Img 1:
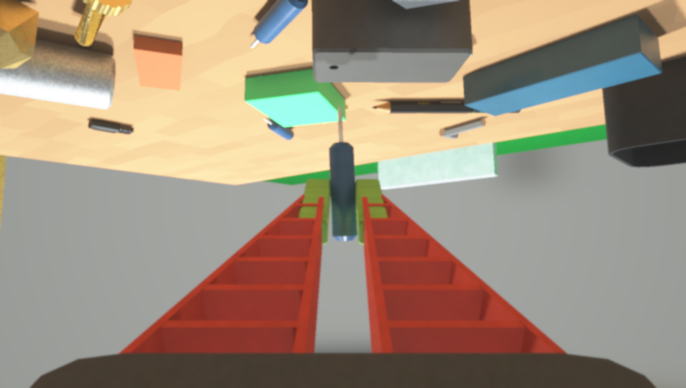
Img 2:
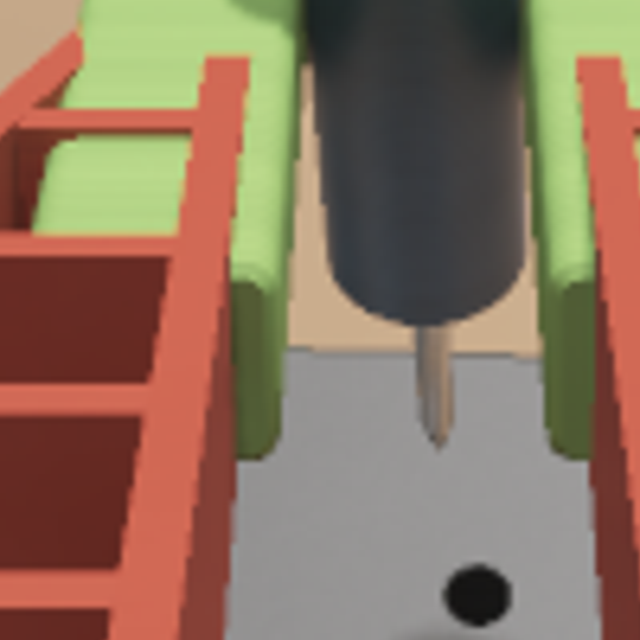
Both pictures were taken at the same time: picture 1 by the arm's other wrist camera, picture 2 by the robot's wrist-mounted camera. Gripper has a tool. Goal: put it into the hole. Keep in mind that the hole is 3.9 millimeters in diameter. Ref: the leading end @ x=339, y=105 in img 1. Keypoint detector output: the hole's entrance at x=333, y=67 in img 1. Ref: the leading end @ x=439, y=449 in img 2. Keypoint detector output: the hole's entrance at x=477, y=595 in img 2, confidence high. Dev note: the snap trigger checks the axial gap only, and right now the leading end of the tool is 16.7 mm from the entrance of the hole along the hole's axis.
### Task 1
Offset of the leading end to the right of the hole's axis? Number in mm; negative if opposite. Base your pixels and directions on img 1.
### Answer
2
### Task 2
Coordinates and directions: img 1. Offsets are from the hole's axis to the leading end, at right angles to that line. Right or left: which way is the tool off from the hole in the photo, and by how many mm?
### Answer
Right, 2 mm
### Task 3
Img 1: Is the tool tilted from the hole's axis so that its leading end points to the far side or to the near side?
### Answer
near side
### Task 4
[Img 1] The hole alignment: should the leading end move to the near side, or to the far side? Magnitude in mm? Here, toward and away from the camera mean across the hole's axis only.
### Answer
0 mm
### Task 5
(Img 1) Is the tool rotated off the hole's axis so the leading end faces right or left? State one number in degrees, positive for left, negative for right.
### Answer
1
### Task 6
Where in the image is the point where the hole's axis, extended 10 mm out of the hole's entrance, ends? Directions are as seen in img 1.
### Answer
x=334, y=90
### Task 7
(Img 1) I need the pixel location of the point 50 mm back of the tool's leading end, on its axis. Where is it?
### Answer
x=344, y=223
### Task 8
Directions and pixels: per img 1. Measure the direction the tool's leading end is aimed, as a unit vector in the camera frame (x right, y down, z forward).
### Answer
[-0.04, -1.00, 0.03]
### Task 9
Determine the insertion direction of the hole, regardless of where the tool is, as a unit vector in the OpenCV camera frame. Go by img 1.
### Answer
[-0.02, -0.99, 0.13]
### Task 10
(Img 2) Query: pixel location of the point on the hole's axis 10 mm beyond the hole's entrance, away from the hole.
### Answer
x=476, y=512
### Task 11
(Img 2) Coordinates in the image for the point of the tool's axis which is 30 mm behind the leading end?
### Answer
x=417, y=95
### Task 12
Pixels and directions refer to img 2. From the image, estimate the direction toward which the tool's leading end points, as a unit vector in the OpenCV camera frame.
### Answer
[0.04, 0.68, 0.73]
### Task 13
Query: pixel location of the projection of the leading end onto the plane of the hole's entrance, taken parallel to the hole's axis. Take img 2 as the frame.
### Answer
x=442, y=592
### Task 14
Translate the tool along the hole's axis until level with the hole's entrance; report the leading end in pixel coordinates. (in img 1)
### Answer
x=338, y=67
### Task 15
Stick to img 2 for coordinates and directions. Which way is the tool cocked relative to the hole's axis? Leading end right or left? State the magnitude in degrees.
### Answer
right, 1 degree
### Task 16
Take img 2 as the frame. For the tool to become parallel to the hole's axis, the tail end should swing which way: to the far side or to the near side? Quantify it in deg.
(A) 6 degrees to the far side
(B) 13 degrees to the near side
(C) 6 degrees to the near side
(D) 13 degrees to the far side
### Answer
C
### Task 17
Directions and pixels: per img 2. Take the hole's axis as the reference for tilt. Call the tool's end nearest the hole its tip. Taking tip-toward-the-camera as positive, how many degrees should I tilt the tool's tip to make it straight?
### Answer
-6 degrees
